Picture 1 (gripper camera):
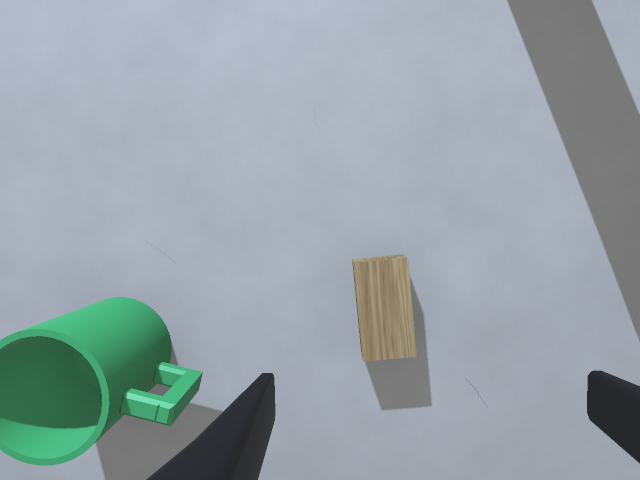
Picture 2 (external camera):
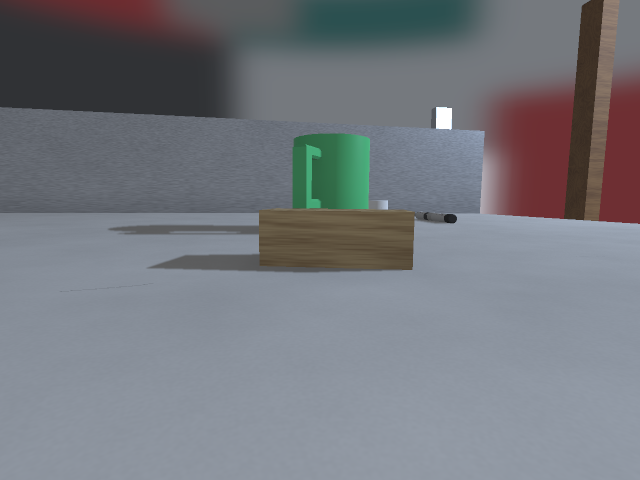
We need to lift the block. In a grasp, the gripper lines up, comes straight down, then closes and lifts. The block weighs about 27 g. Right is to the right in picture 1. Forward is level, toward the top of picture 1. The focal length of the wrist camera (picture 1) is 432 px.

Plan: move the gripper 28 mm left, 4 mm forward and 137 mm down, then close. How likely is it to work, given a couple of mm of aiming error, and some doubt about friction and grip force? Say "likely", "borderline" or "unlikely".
borderline

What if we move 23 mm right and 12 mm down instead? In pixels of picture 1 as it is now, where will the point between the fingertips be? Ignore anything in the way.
(490, 380)

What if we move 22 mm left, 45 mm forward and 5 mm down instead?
(357, 246)

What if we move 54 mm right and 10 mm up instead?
(630, 413)

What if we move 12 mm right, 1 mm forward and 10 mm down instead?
(458, 379)

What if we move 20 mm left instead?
(364, 394)

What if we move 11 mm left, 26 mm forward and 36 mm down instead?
(381, 288)

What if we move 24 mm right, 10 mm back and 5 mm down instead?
(499, 420)
